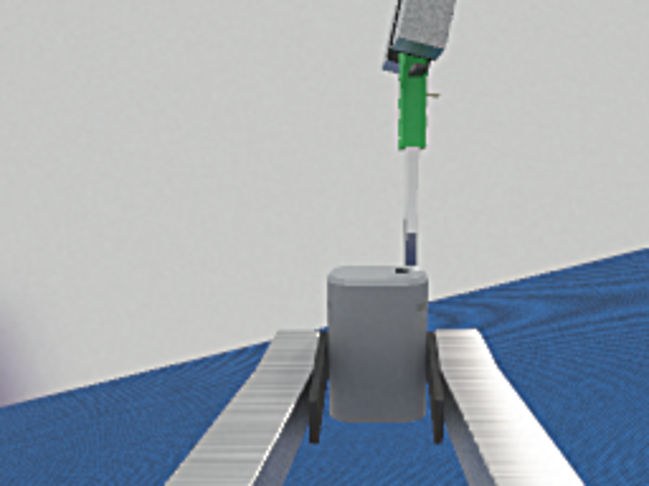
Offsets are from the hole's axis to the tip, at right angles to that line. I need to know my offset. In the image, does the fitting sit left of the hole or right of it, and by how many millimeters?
Right of it, 1.6 mm

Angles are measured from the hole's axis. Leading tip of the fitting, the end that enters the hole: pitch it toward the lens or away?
Away
